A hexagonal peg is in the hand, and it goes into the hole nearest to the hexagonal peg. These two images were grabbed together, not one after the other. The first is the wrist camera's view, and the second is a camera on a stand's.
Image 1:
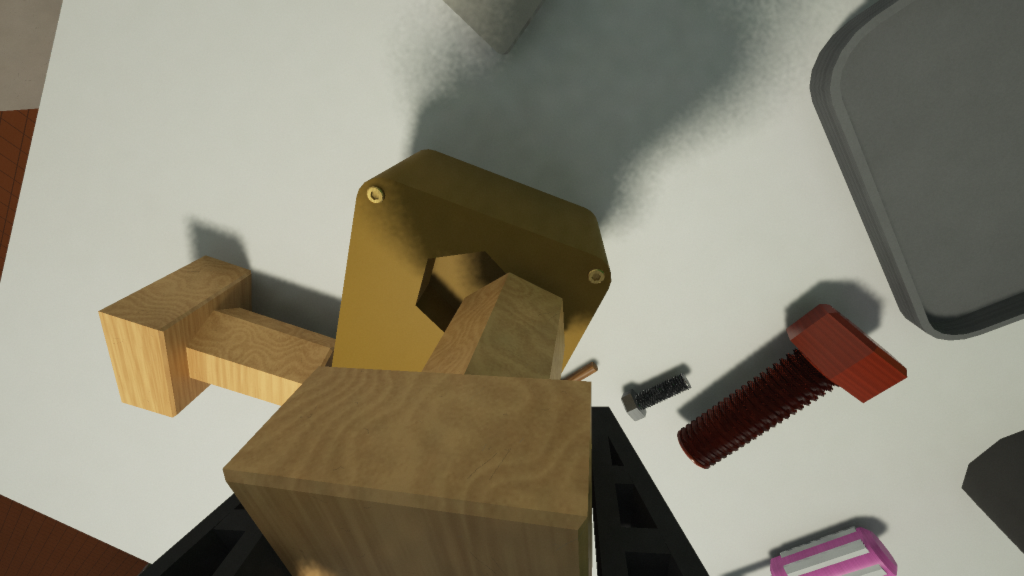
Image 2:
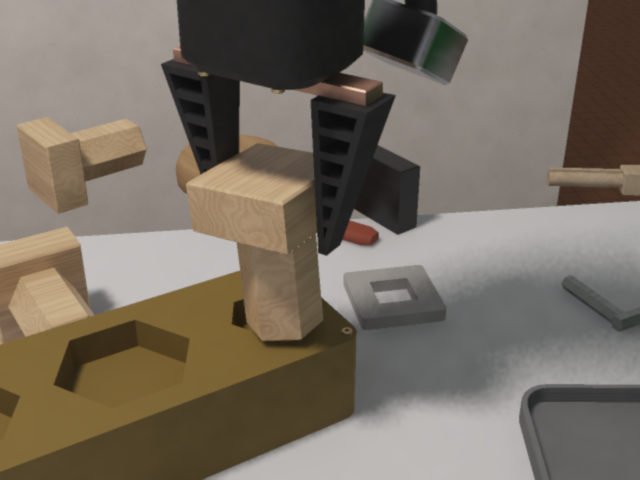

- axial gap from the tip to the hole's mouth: 3 mm
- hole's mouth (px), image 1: (468, 299)
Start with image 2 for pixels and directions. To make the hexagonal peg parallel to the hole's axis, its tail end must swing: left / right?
right
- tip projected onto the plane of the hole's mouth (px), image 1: (516, 314)
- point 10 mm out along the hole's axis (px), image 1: (461, 317)
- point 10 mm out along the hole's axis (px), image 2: (265, 294)
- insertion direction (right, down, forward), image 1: [0.10, -0.48, 0.87]
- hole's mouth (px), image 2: (266, 312)
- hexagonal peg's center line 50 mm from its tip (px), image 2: (274, 222)
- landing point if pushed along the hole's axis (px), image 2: (285, 329)
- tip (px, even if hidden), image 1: (515, 319)
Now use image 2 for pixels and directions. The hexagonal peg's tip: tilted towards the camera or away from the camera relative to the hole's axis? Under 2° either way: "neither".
towards
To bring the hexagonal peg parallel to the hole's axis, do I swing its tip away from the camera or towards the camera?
away
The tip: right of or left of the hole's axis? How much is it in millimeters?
right, 8 mm
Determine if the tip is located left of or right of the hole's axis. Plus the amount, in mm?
right, 8 mm
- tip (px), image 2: (285, 323)
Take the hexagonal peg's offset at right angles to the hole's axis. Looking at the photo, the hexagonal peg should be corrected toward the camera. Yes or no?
No
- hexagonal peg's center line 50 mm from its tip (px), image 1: (469, 459)
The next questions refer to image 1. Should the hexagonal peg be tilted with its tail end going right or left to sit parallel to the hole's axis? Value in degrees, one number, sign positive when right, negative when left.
5
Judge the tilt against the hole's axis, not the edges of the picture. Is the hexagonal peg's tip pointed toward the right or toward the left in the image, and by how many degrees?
Toward the right, 5°
